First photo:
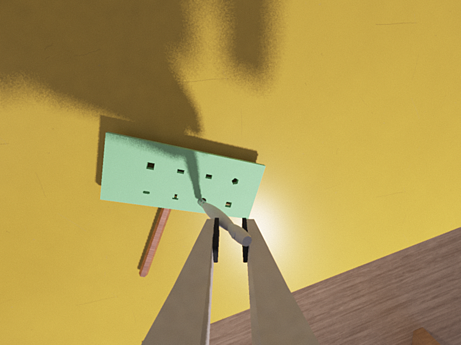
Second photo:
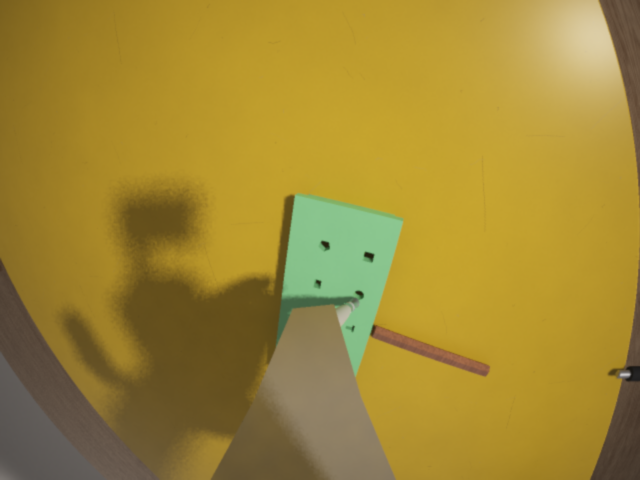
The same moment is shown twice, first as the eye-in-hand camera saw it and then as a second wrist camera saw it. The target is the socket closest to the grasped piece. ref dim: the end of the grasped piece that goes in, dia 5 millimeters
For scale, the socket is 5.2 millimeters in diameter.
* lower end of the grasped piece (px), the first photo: (200, 201)
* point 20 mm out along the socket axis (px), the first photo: (204, 214)
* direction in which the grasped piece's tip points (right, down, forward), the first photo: [-0.44, -0.14, 0.89]
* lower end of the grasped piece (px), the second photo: (354, 302)
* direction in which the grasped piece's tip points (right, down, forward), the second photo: [0.42, -0.13, 0.90]
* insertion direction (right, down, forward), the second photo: [0.24, -0.39, 0.89]
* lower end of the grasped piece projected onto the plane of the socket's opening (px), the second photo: (355, 298)
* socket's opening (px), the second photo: (358, 295)
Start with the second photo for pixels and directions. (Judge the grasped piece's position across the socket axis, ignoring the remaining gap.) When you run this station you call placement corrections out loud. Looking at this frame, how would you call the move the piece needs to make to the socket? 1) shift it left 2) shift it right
2
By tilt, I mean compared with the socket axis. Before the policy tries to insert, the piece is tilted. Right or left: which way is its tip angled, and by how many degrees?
Right, 14 degrees
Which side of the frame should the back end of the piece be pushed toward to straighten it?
Right
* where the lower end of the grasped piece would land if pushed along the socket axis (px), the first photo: (200, 199)
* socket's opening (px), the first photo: (202, 200)
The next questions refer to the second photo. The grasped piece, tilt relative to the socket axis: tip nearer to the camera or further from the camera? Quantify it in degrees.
further, 13°
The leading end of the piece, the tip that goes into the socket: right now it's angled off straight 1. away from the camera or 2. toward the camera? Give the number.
1
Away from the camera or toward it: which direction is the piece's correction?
Toward the camera.
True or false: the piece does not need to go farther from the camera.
True
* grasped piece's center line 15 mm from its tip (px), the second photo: (343, 312)
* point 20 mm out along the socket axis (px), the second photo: (351, 319)
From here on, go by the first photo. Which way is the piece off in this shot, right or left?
It's off to the left.
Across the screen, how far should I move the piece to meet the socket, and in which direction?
2.0 mm to the right
